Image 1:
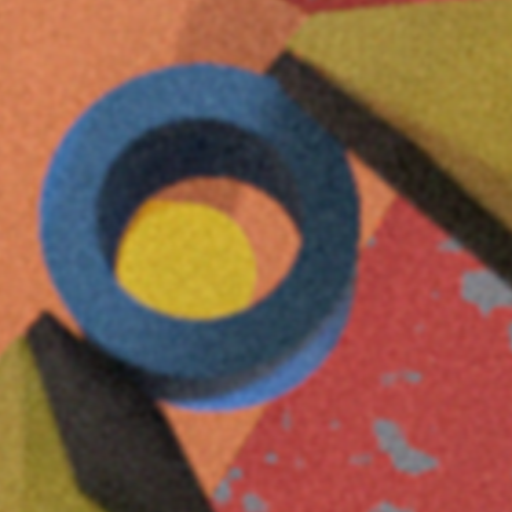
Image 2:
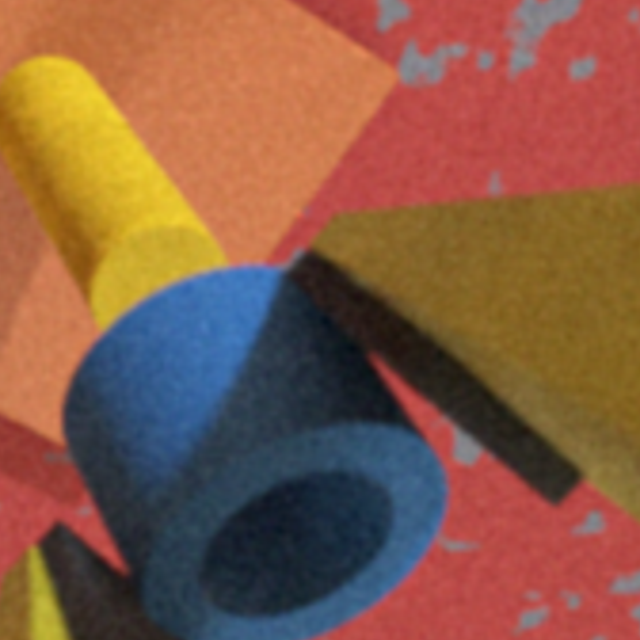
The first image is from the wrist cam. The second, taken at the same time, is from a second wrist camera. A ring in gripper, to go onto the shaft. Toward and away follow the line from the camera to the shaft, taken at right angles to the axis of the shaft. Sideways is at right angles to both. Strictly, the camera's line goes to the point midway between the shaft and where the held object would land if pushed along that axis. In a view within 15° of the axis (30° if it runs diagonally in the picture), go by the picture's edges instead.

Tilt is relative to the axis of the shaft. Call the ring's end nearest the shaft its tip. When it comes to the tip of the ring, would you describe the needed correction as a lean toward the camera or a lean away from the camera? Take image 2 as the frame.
Away
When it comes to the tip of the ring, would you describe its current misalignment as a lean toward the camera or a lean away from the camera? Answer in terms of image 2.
Toward
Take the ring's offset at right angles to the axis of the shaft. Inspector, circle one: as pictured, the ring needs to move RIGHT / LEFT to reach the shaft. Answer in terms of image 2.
Right
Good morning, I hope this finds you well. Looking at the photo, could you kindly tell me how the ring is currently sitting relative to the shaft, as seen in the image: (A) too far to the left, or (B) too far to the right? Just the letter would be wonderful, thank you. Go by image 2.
A
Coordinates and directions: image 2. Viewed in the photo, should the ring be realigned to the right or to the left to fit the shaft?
Right
